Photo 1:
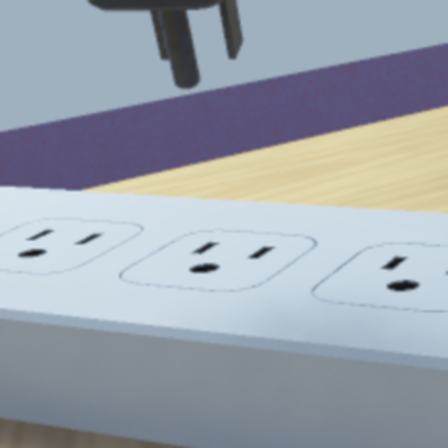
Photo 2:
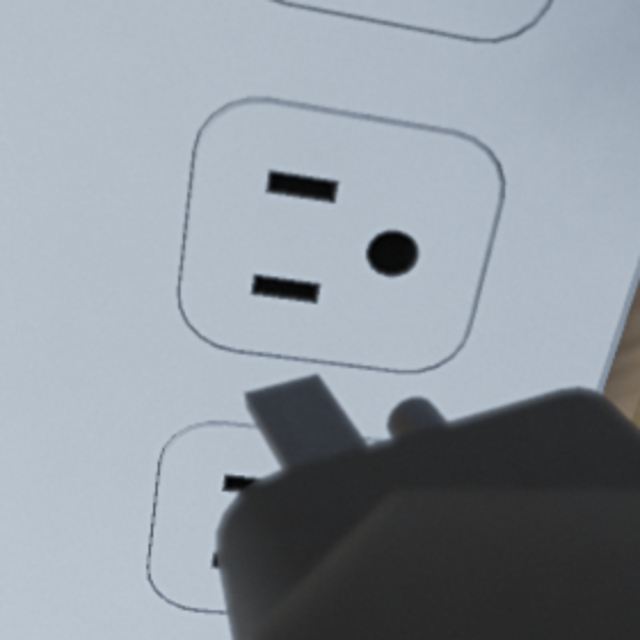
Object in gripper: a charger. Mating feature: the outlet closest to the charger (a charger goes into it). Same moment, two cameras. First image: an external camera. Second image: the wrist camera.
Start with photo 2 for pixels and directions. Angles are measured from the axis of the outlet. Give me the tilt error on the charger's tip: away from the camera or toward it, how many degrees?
Away from the camera, 3°
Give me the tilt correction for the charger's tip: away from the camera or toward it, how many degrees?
Toward the camera, 3°
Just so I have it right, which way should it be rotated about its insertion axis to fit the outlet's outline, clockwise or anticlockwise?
Clockwise
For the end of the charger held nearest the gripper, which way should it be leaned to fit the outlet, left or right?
left
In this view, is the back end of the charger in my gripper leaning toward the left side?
No
